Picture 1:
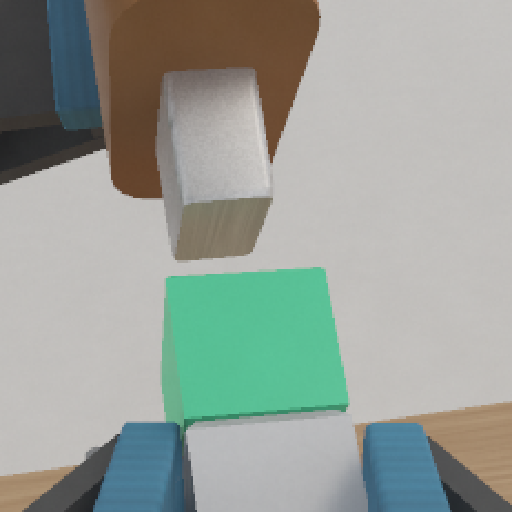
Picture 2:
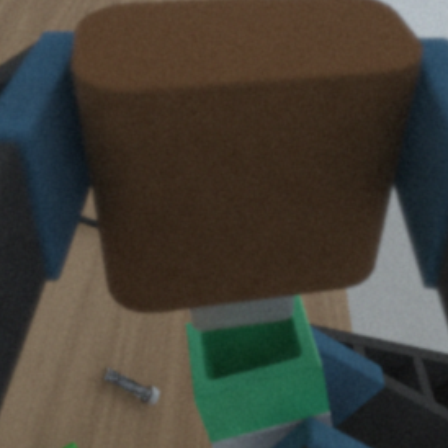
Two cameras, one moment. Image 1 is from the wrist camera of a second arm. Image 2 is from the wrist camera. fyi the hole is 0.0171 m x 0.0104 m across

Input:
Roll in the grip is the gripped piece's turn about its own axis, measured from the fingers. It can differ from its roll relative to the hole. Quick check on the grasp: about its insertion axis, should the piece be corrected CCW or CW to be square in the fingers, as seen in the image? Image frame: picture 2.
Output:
CW
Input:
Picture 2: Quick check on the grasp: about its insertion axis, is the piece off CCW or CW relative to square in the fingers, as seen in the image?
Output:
CCW
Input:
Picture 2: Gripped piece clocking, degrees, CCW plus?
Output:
+10.8°
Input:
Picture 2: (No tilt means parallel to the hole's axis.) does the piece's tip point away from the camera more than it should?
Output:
yes
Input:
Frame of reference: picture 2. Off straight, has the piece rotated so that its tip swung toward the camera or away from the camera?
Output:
Away from the camera
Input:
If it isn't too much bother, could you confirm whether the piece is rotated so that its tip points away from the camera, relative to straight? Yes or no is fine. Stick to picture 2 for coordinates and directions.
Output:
Yes
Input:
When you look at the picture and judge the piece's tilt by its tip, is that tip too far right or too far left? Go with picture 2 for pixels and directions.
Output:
The tip is too far left.
